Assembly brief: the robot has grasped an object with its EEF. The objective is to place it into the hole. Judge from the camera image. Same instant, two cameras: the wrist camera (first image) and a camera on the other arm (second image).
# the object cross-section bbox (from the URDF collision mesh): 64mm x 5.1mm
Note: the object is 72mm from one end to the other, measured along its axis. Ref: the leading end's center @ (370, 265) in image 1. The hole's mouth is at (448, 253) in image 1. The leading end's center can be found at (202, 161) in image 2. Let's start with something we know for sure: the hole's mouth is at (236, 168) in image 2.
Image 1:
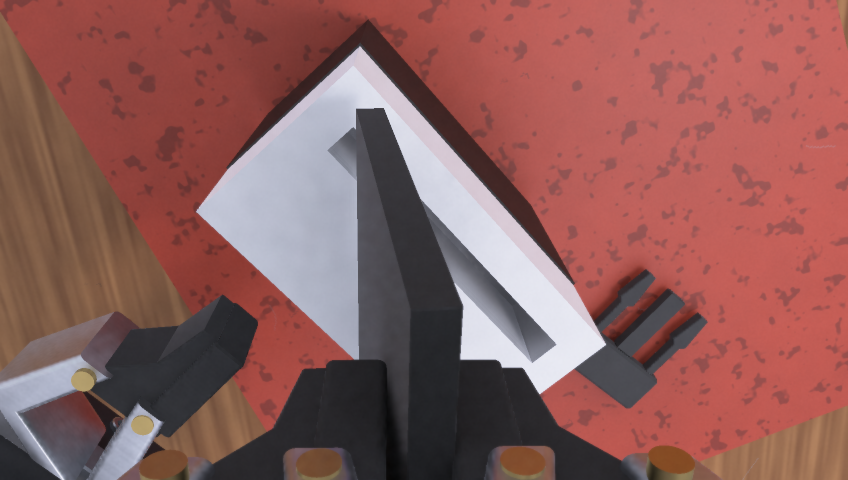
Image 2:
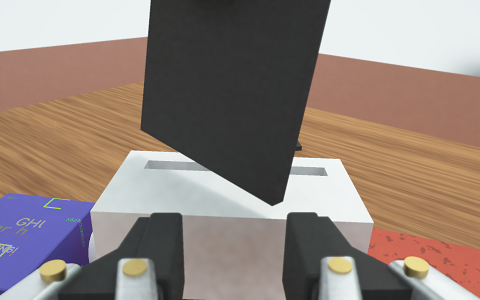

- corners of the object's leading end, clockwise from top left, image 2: (140, 130), (151, 128), (283, 202), (272, 207)

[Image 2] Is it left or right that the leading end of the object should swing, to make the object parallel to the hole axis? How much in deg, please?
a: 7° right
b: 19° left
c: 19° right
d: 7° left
a
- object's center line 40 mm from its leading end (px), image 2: (220, 37)
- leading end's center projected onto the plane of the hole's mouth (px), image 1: (371, 250)

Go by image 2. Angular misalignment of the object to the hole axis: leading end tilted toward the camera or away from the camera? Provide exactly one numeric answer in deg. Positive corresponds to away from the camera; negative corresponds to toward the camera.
-2

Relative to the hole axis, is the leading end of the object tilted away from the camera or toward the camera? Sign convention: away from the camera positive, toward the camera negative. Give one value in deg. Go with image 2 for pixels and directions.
-2
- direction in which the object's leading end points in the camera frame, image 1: [-0.15, -0.42, 0.89]
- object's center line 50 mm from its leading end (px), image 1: (402, 426)
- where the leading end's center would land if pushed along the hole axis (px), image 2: (202, 181)

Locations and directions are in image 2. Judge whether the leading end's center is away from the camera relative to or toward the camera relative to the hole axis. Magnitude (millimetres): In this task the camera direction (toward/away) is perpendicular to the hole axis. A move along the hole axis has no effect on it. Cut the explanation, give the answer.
toward, 11 mm
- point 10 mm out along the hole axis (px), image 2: (237, 142)
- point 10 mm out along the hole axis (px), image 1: (452, 272)

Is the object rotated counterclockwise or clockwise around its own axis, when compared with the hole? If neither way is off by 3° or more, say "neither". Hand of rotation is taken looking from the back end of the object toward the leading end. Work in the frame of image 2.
clockwise

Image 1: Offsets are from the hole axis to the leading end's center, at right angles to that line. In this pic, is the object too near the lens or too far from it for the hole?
Too near

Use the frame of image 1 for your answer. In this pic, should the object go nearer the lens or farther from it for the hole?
Farther
